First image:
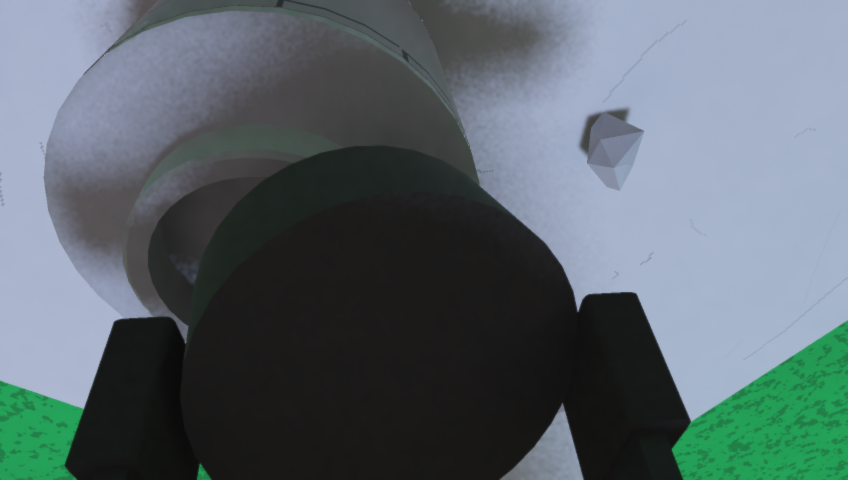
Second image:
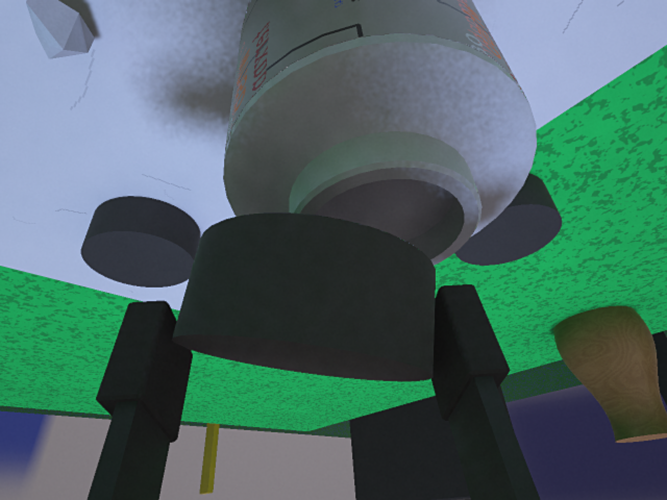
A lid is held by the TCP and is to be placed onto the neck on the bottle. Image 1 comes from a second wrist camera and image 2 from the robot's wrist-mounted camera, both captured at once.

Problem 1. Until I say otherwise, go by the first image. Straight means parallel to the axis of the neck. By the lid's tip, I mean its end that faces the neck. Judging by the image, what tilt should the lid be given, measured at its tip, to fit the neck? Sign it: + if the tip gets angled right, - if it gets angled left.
8.4°
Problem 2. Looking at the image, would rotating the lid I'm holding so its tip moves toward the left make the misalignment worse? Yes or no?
Yes
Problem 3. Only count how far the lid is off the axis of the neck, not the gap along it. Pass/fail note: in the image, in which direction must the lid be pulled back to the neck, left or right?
Left
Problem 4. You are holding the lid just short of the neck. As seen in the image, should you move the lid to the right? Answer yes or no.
No
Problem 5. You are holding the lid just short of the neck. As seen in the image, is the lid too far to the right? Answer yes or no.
Yes
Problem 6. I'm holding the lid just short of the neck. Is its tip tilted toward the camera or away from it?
Away from the camera.
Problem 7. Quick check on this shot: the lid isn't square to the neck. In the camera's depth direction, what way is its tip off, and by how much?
Away from the camera, 13.5°
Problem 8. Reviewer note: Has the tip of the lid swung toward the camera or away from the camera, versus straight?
The tip has swung 13.5° away from the camera.
